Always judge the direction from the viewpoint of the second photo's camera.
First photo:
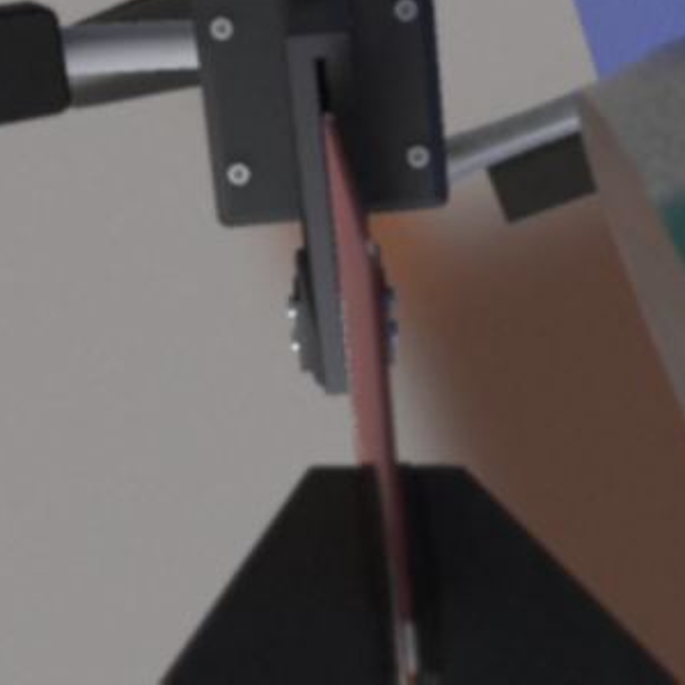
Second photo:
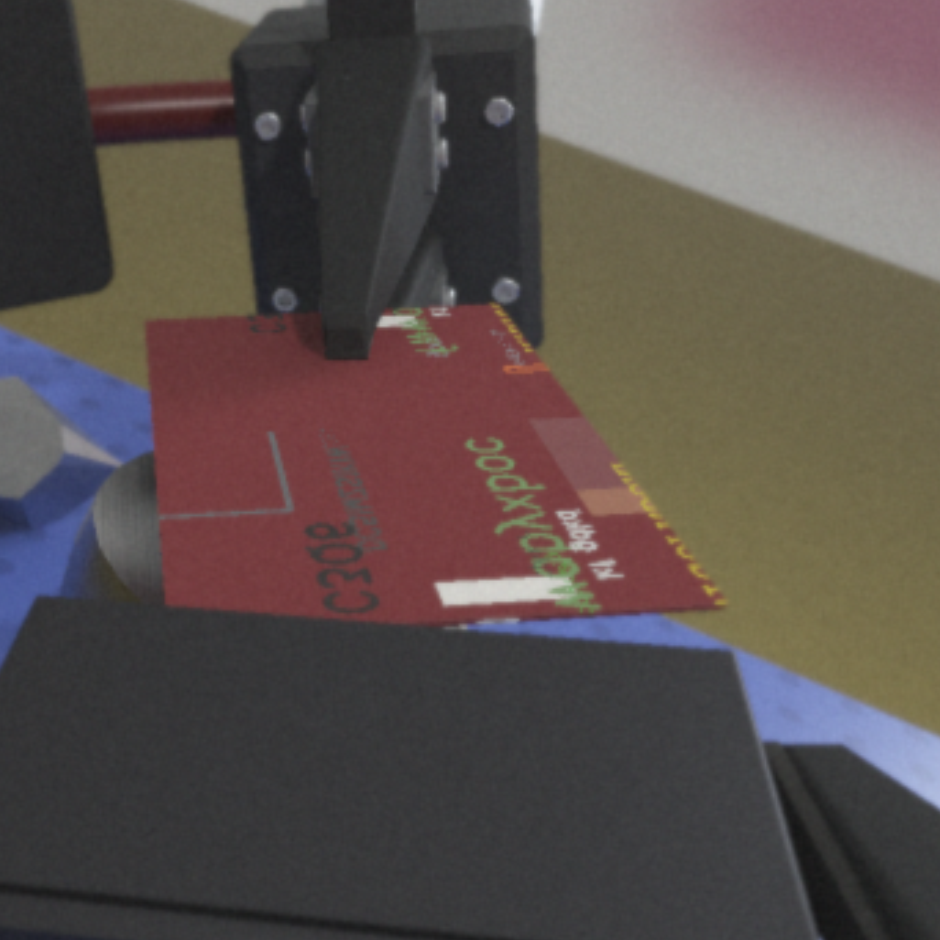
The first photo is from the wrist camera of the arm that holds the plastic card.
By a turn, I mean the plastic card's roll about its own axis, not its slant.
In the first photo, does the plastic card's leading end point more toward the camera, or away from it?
Away

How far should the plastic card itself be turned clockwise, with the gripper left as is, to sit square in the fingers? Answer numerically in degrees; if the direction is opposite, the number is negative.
-5

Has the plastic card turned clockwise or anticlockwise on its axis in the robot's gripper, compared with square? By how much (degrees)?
5° clockwise
